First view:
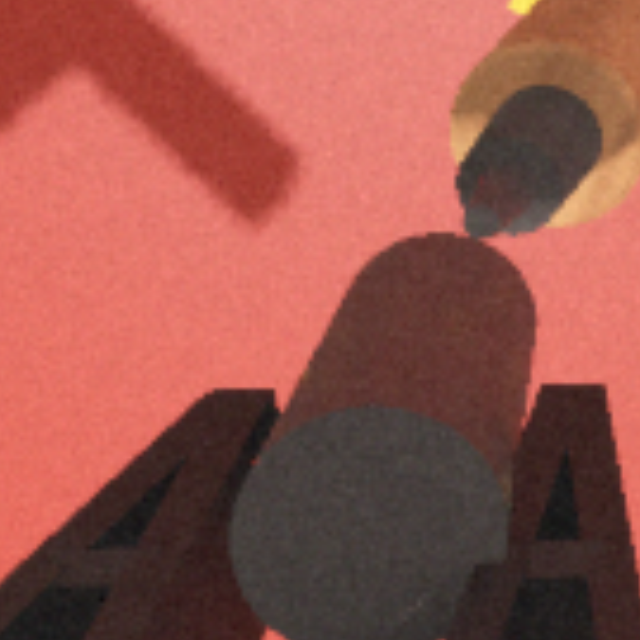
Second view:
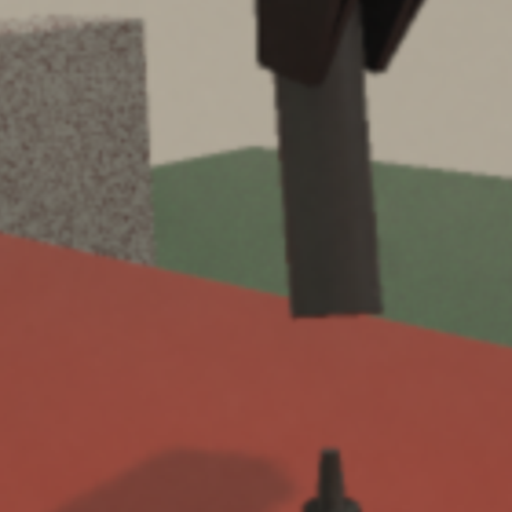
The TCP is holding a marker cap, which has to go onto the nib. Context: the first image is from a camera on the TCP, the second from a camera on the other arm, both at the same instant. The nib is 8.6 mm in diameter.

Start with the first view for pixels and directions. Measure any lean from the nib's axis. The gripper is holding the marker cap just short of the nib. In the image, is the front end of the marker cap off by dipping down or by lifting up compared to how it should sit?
down

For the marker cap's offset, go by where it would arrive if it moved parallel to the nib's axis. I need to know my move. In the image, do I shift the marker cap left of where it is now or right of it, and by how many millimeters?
Left of it, 1.9 mm

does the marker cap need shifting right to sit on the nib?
no

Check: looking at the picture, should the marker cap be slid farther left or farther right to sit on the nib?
Farther left

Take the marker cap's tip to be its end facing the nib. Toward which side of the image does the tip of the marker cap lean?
Left

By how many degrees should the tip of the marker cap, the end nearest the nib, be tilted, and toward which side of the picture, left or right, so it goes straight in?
13° to the right
